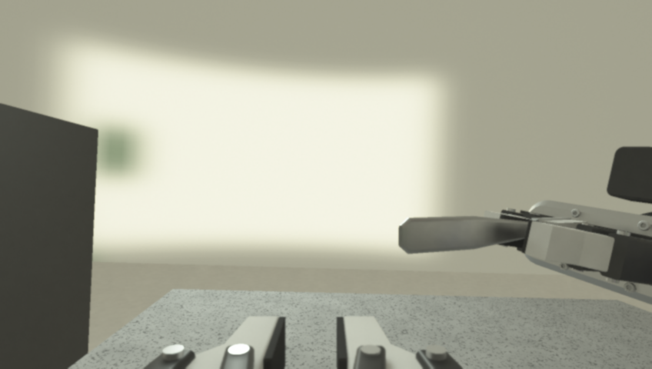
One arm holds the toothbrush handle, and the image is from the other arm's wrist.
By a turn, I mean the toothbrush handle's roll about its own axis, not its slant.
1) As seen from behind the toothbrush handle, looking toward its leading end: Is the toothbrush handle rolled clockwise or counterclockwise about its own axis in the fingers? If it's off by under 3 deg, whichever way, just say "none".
clockwise
